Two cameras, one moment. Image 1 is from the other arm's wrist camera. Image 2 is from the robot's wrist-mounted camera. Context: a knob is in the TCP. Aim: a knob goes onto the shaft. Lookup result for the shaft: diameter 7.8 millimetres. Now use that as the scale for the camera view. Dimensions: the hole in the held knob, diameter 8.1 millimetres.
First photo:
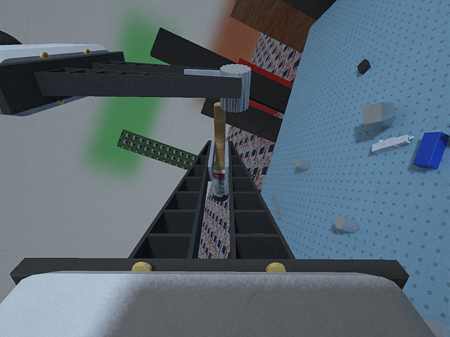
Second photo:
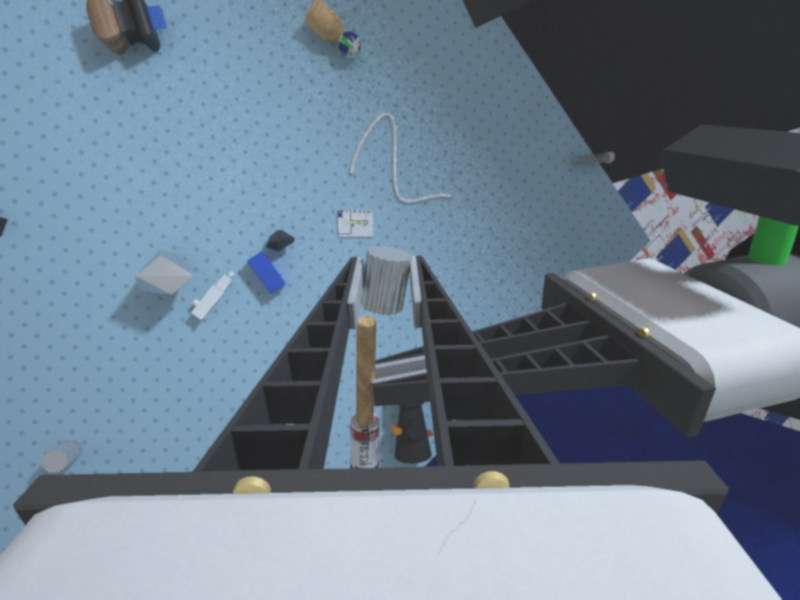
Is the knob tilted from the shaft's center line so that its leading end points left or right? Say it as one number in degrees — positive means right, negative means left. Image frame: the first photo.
0
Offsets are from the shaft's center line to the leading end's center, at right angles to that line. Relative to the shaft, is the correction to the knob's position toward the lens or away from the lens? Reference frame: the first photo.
Away from the lens
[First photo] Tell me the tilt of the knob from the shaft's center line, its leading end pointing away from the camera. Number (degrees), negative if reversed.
6
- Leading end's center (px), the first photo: [234, 106]
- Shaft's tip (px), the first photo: [219, 103]
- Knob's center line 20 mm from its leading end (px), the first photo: [235, 72]
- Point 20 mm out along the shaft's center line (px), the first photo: [219, 71]
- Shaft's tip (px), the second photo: [366, 320]
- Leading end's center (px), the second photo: [381, 305]
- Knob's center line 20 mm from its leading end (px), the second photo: [388, 259]
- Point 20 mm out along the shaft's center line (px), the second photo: [367, 271]
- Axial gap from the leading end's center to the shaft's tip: 1 mm
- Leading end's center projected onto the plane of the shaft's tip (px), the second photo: [381, 307]
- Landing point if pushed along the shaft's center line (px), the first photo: [234, 107]
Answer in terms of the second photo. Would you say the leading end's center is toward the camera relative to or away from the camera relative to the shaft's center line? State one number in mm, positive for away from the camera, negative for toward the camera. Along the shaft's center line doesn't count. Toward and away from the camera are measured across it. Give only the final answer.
10
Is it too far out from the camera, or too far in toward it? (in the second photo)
Too far out from the camera, 10 mm.
